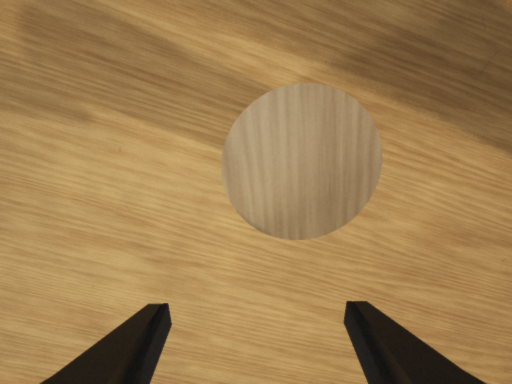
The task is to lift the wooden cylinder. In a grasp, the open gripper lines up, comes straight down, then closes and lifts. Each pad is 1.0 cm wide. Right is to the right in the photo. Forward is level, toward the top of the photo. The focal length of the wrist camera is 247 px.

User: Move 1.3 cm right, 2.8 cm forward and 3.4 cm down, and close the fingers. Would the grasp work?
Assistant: Yes.

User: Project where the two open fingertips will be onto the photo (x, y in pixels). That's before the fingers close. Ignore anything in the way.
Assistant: (219, 200) and (356, 198)

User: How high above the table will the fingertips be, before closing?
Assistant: 8.0 cm

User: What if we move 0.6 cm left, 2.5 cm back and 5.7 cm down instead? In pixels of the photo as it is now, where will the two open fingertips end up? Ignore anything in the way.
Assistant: (196, 268) and (296, 267)

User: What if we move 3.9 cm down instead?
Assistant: (196, 249) and (317, 247)

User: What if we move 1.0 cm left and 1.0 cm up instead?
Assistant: (125, 341) and (321, 339)

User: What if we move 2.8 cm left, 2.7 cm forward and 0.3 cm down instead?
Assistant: (72, 239) and (261, 237)

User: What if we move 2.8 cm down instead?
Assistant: (191, 262) and (322, 260)

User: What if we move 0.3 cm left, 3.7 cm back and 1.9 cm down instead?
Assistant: (186, 341) and (314, 340)

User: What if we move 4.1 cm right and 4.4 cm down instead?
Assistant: (279, 243) and (395, 242)
